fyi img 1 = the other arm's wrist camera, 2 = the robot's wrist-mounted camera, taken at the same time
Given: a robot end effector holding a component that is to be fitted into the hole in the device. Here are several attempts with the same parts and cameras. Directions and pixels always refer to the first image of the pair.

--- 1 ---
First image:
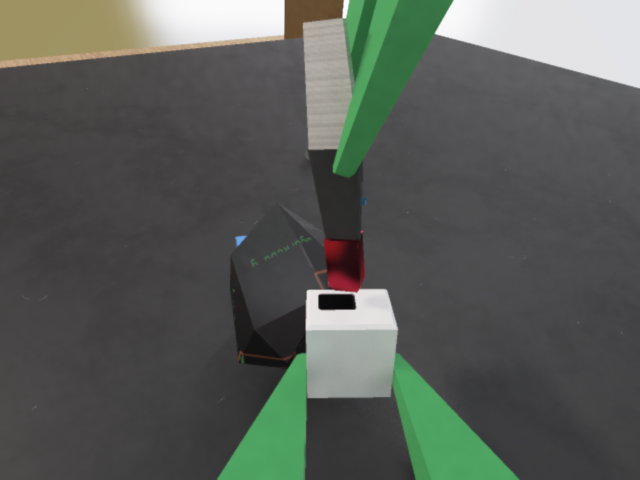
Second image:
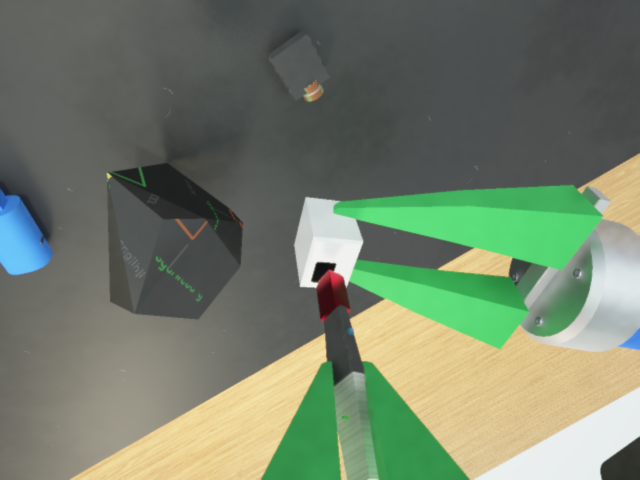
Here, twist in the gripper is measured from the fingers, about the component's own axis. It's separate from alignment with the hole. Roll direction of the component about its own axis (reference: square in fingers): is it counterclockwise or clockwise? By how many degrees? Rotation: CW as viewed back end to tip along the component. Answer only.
Clockwise, 32 degrees
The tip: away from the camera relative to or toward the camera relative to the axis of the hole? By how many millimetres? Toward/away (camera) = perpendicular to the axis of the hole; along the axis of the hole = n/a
Toward, 0.5 mm
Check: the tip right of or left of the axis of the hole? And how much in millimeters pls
Right, 3.5 mm
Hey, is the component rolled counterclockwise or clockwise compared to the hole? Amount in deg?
Clockwise, 19 degrees
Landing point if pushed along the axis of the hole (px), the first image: (347, 302)

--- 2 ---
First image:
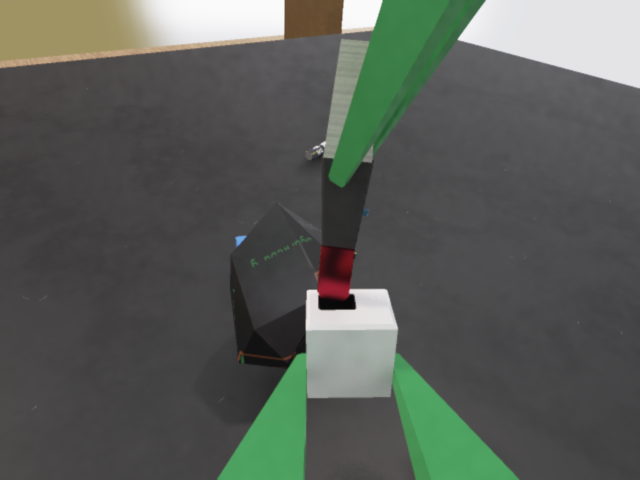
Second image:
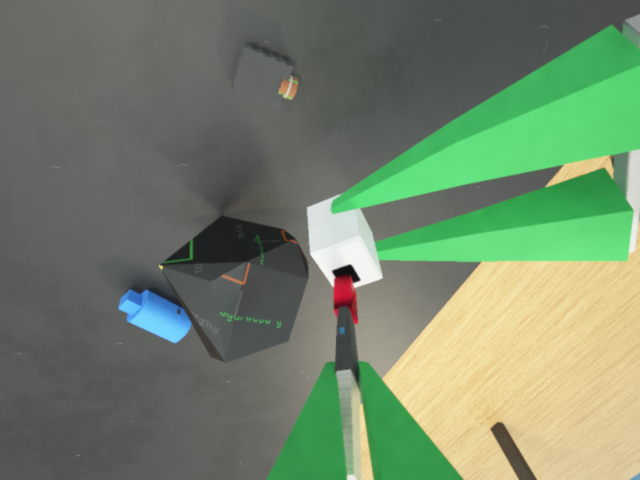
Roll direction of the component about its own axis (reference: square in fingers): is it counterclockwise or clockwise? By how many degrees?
Counterclockwise, 16 degrees
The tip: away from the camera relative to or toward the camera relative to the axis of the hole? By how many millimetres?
Away, 1.4 mm
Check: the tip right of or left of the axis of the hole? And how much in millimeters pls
Left, 1.2 mm
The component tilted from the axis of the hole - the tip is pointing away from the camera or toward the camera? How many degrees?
Toward, 4 degrees
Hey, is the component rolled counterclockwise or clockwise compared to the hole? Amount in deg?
Clockwise, 9 degrees
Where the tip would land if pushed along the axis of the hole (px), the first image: (333, 299)

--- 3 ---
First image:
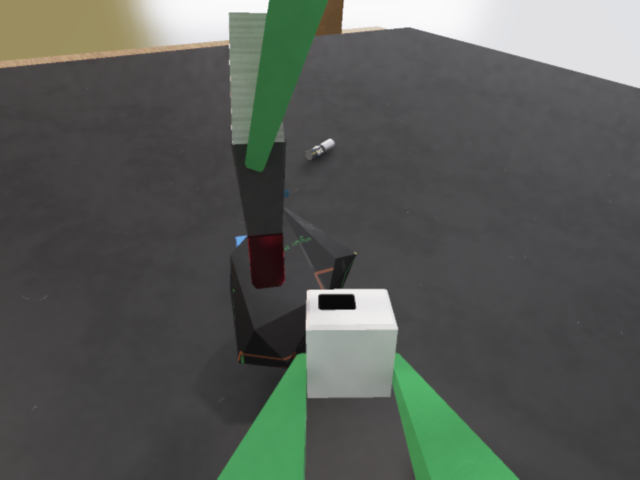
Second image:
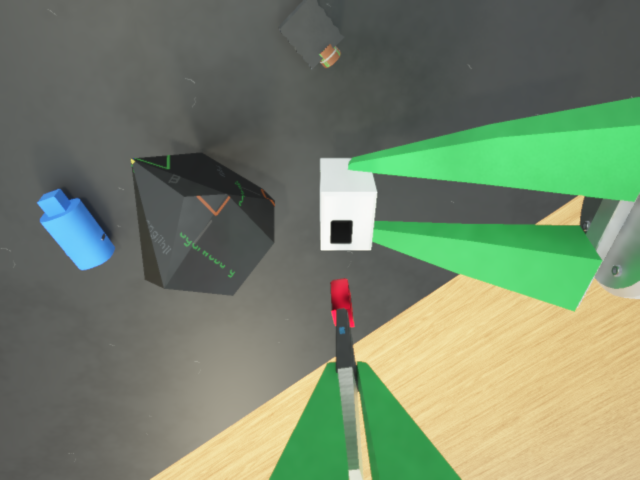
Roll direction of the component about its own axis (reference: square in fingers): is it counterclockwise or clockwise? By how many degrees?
Counterclockwise, 11 degrees
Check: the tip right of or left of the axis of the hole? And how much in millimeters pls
Left, 23.3 mm
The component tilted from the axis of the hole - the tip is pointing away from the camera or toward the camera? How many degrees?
0 degrees
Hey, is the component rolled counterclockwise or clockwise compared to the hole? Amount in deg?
Counterclockwise, 11 degrees
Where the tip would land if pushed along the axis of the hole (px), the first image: (269, 302)
